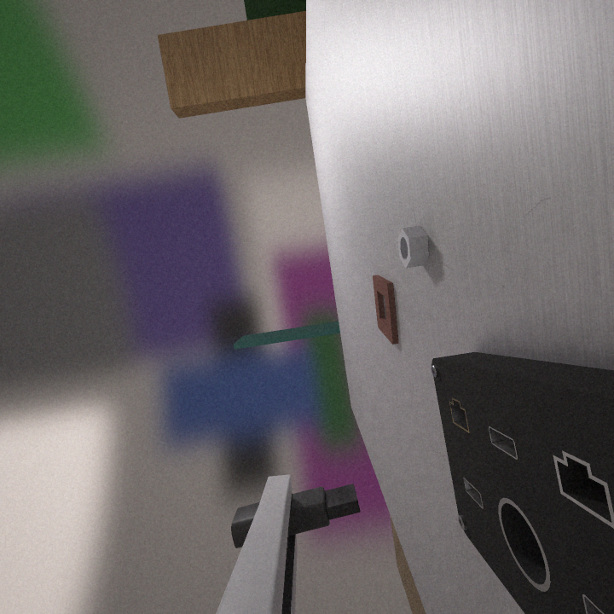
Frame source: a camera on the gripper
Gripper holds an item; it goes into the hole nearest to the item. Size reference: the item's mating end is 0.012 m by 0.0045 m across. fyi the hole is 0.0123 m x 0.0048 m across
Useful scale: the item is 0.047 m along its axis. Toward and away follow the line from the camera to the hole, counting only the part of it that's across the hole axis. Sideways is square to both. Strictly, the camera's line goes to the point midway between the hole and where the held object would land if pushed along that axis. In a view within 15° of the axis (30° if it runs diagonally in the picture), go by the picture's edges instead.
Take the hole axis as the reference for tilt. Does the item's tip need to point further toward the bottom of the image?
Yes
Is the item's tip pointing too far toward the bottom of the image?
No
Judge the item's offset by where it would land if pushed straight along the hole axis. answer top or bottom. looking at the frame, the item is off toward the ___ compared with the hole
top
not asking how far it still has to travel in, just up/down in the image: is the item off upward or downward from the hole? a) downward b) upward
b
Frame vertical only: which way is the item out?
Toward the top
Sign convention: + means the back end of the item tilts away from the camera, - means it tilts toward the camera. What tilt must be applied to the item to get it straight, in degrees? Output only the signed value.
-4
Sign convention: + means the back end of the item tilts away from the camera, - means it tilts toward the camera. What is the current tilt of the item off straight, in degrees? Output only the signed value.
+4
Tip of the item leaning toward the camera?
Yes
